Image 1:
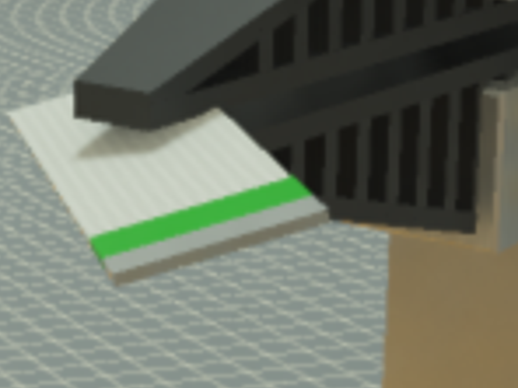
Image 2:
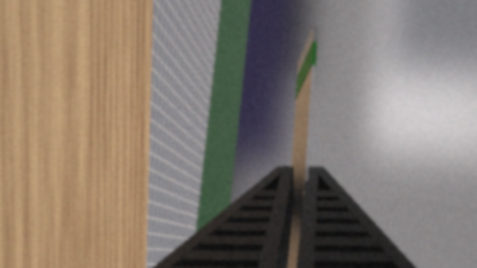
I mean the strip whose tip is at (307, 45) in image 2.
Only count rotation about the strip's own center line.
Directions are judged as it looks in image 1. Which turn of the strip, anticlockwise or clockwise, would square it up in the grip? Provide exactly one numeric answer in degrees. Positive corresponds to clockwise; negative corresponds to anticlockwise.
15
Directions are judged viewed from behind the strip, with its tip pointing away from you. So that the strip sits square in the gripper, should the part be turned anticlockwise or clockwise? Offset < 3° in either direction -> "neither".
Anticlockwise
